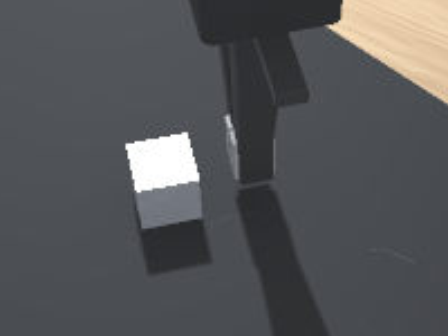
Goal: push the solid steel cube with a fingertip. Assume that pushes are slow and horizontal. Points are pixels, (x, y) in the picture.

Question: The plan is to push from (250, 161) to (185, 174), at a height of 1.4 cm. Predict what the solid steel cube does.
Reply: It slides along with almost no turn.

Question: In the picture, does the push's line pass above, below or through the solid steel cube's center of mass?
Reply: Through it
